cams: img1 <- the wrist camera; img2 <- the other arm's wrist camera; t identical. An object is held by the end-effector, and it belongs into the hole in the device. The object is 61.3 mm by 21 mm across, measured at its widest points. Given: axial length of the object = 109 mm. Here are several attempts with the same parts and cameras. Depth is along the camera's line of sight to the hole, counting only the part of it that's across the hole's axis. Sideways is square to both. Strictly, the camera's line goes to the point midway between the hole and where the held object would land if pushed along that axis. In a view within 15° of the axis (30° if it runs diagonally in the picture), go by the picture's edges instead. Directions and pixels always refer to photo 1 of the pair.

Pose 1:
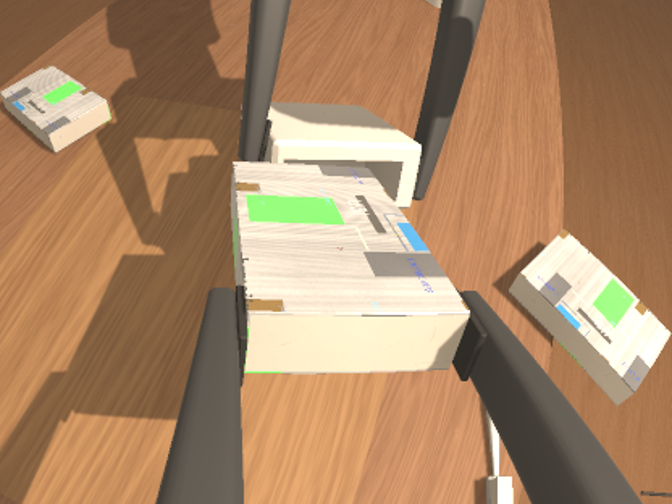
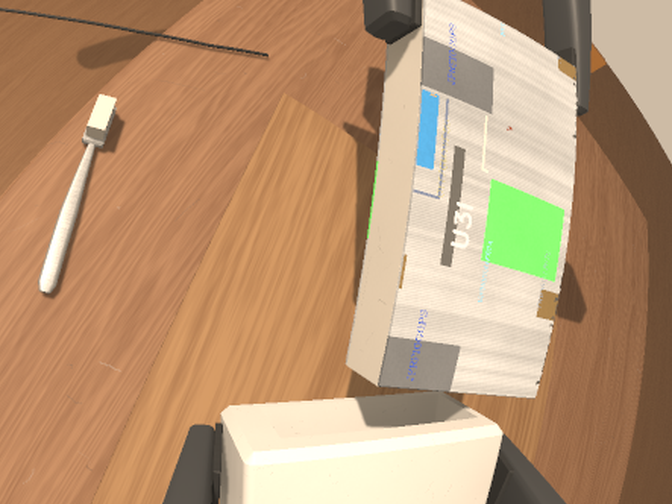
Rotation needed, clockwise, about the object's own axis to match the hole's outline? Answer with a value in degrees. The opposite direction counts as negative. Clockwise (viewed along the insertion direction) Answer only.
0
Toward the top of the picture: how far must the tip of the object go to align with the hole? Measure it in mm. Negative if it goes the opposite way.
-1.5
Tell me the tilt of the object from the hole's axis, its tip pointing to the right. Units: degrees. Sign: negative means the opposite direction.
+8
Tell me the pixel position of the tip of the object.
(299, 185)

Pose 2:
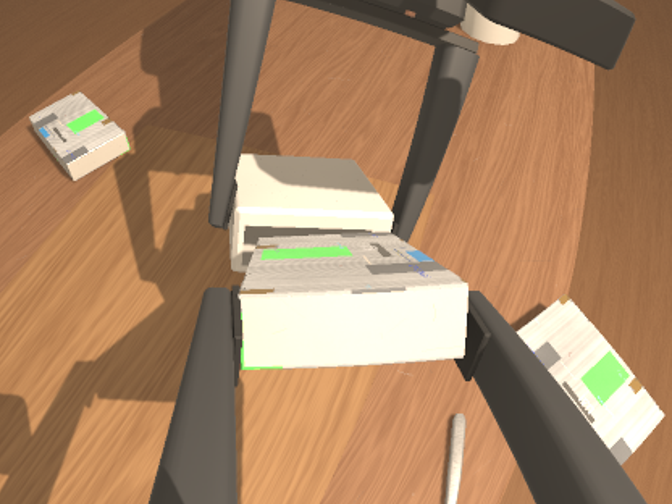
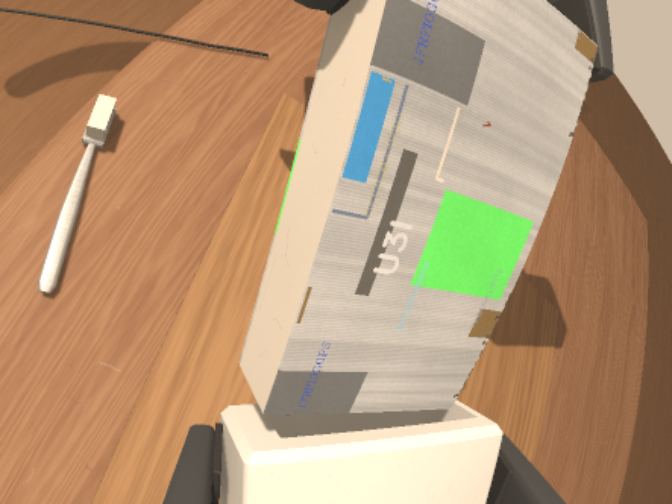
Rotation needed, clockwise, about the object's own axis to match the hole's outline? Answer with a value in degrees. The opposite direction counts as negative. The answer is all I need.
+7
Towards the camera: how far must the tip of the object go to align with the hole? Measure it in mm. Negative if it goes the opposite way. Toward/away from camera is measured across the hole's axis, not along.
+3.0
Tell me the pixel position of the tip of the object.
(325, 256)

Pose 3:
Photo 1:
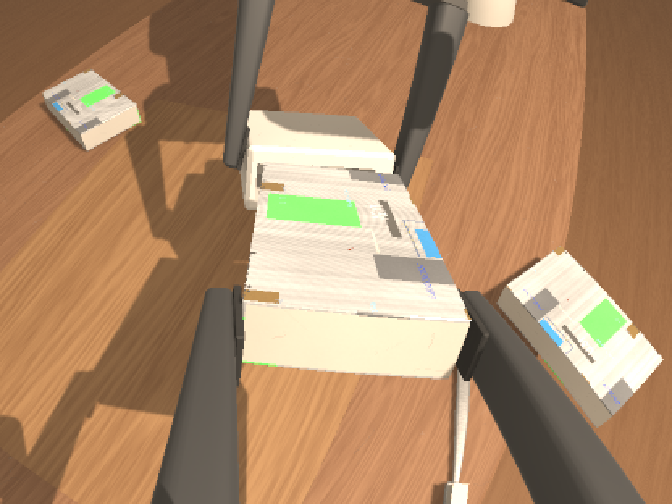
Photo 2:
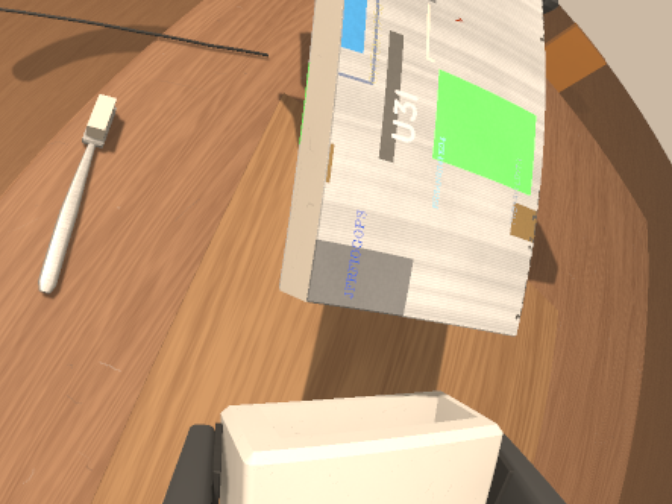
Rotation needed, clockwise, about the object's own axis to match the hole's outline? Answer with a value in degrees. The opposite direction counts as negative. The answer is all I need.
0
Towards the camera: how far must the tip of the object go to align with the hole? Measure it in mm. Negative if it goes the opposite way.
-9.4
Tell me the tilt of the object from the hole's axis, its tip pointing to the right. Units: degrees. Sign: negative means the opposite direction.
+7
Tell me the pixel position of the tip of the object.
(329, 189)
